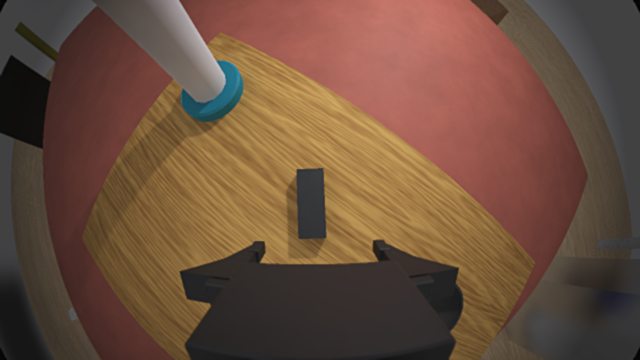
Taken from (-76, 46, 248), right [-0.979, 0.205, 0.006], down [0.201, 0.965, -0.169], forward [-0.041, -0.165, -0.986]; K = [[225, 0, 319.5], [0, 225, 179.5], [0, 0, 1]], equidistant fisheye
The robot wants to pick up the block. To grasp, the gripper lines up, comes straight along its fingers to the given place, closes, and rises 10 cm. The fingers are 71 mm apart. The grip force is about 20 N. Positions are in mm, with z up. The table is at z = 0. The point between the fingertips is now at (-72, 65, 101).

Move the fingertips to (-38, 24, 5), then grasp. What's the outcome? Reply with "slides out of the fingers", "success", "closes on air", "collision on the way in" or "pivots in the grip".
collision on the way in

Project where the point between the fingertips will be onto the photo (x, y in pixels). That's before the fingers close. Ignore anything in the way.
(280, 205)

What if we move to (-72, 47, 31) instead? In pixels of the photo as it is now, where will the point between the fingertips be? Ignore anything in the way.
(314, 219)

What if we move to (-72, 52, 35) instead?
(315, 224)

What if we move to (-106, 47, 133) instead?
(376, 206)

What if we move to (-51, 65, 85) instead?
(290, 250)
